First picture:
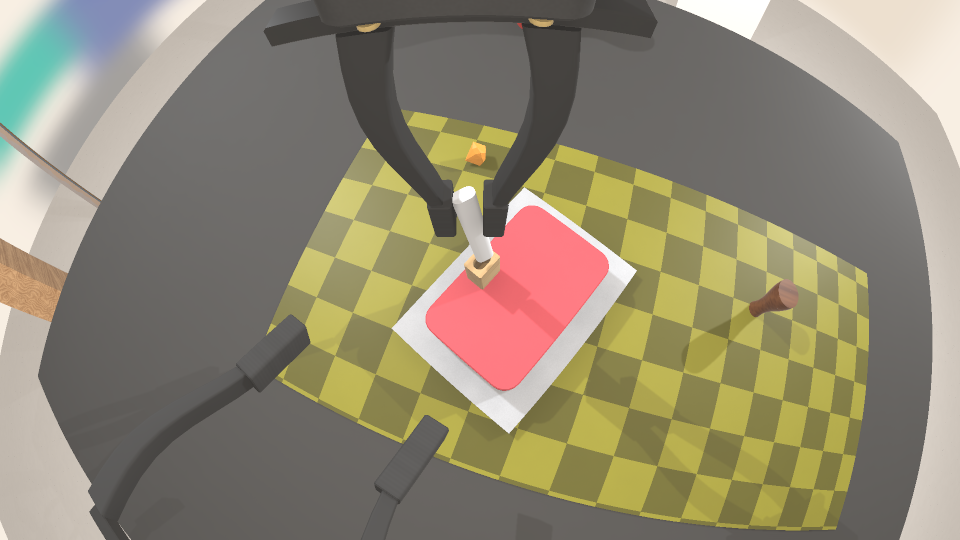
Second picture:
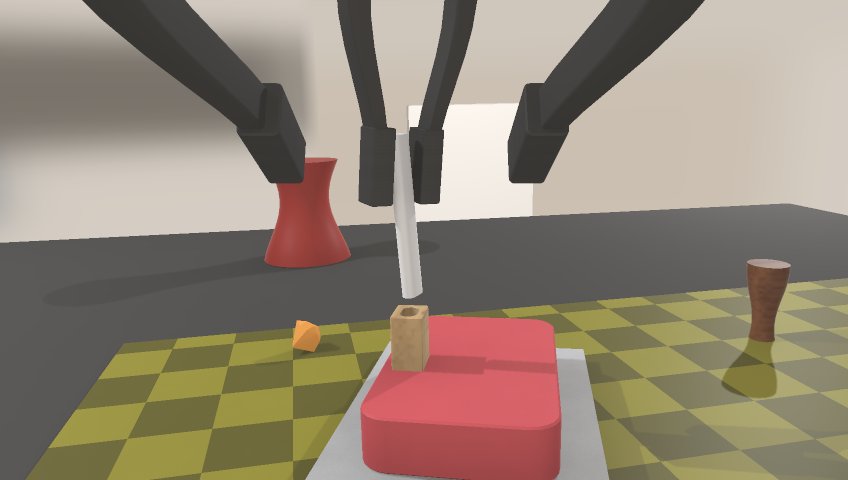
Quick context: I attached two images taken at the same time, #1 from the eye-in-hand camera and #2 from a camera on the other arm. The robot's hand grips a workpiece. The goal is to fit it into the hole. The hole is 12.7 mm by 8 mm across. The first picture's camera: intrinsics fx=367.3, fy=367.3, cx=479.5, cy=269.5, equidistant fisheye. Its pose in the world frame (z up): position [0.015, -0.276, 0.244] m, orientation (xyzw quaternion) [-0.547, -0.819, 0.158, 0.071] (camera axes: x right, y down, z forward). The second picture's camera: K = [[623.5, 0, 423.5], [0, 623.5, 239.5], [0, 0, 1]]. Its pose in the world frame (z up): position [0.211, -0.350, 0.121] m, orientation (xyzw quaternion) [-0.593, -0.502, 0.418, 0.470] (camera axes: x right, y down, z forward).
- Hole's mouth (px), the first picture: [481, 260]
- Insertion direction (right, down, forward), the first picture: [0.06, 0.34, 0.94]
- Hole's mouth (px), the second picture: [409, 311]

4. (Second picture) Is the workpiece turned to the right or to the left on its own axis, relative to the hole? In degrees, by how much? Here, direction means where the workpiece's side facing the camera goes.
Left, 23°

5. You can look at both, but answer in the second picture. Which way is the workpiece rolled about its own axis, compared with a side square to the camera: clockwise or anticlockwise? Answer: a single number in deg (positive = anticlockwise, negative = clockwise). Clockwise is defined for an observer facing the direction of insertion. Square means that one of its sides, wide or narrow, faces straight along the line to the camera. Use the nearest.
-35
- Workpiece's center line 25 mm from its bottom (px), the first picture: [478, 239]
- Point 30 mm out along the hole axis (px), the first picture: [478, 240]

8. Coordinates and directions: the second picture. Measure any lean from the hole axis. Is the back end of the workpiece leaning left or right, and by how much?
Left, 4°

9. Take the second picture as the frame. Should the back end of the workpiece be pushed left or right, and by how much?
Right, 4°
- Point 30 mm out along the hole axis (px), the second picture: [407, 247]
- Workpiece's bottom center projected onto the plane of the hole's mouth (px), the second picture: [413, 310]
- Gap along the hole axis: 7.9 mm

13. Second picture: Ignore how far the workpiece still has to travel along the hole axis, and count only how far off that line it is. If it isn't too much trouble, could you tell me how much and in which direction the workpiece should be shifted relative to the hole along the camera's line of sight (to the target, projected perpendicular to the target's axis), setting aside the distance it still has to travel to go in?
1.2 mm toward the camera

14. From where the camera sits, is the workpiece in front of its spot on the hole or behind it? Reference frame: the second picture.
behind
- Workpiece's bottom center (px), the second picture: [412, 294]

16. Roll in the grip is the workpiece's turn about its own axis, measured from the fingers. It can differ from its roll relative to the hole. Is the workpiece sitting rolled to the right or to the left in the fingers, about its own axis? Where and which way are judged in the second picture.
Right
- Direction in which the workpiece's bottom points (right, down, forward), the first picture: [0.14, 0.32, 0.94]
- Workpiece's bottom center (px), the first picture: [484, 255]
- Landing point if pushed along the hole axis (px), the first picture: [485, 260]
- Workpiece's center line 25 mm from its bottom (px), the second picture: [407, 241]

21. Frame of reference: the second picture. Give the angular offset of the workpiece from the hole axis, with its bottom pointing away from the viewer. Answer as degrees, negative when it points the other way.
3

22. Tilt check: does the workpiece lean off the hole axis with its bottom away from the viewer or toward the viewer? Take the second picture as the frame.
Away

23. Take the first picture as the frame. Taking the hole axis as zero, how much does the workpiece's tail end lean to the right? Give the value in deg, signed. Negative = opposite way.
-5

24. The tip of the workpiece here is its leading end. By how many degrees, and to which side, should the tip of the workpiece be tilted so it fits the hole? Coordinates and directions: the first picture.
5° to the left
